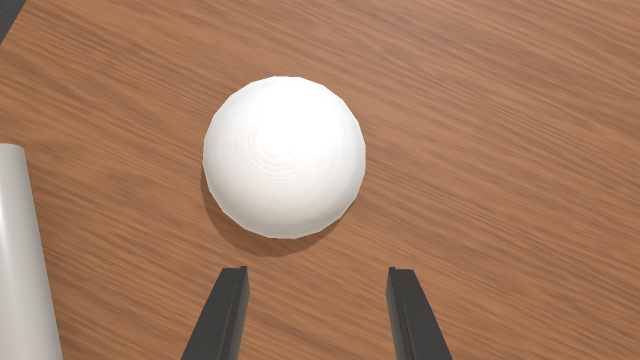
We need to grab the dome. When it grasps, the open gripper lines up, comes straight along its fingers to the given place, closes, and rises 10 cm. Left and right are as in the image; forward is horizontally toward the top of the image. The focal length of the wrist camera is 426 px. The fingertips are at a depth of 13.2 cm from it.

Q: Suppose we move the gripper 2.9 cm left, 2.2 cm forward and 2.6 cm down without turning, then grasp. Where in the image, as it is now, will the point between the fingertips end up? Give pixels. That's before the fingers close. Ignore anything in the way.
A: (241, 214)

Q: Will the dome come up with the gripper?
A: No

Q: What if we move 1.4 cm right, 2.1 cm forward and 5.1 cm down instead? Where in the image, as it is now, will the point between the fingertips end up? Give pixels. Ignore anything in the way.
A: (348, 218)

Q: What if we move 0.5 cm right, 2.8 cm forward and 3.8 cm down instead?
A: (329, 200)
